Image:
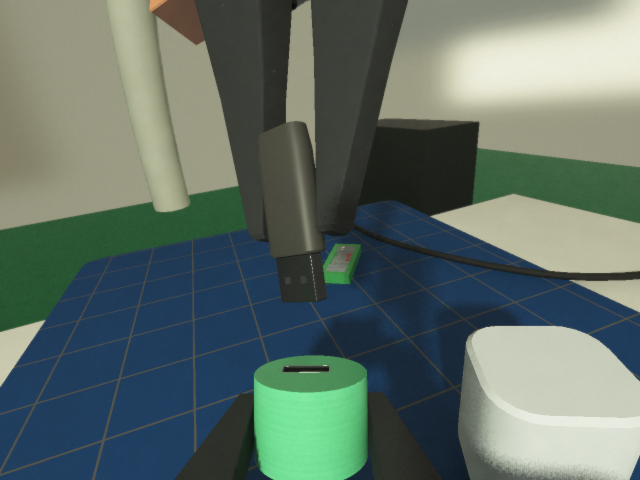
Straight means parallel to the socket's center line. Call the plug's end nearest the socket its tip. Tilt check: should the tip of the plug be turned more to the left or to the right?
left
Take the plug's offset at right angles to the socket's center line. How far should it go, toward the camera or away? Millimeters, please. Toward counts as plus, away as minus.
-7 mm
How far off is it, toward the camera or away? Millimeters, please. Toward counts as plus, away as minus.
+7 mm
